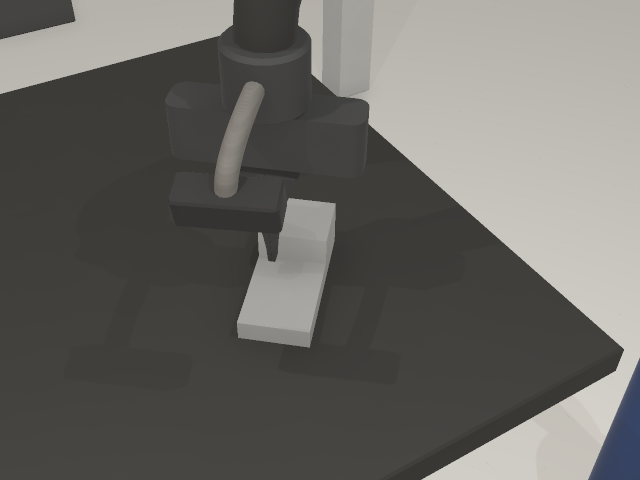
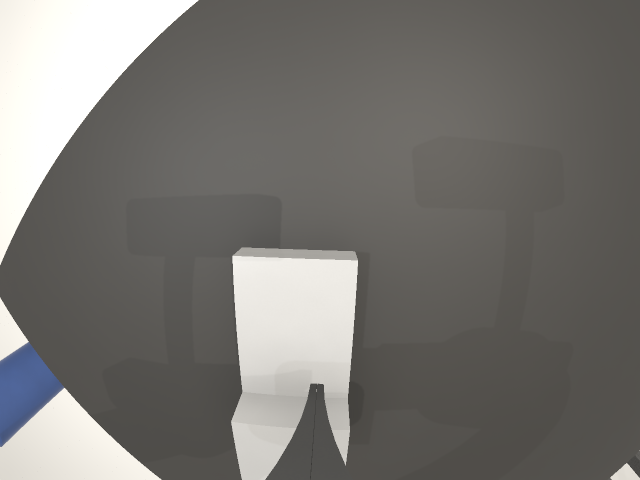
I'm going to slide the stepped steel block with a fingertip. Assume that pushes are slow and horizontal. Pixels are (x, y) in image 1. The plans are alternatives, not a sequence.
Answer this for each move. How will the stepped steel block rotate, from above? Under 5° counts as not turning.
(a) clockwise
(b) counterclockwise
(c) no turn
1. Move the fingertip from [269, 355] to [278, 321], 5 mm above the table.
c
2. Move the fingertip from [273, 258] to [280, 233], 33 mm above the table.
a
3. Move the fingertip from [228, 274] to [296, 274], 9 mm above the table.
b
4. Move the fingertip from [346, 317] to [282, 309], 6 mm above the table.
a
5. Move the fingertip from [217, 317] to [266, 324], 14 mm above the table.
b
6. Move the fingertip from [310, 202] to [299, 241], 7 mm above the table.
c
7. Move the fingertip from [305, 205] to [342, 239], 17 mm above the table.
a
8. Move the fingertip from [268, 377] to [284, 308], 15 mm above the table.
c
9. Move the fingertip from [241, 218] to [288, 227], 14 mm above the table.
a
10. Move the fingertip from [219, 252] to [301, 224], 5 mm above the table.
a
